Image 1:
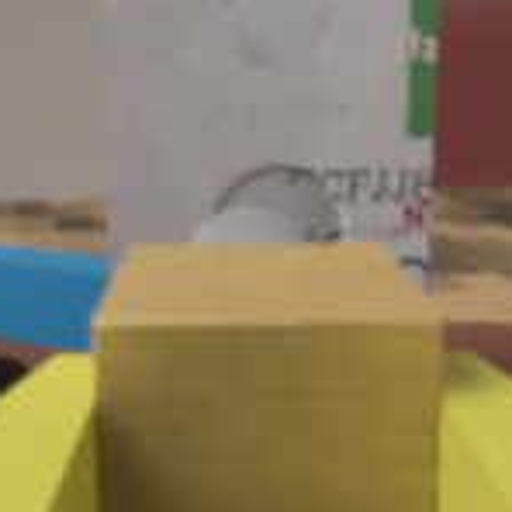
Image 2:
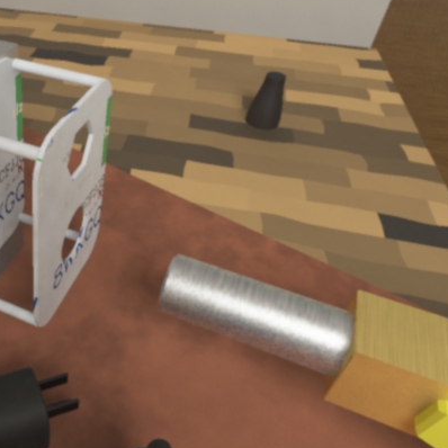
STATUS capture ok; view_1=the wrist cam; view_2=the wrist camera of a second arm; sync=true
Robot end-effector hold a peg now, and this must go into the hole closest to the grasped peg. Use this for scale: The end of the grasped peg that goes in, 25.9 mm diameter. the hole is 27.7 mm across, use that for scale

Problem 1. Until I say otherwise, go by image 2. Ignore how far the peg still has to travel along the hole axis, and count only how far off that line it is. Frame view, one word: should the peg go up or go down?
up

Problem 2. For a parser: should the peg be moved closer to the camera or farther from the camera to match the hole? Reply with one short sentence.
It should be moved farther from the camera.
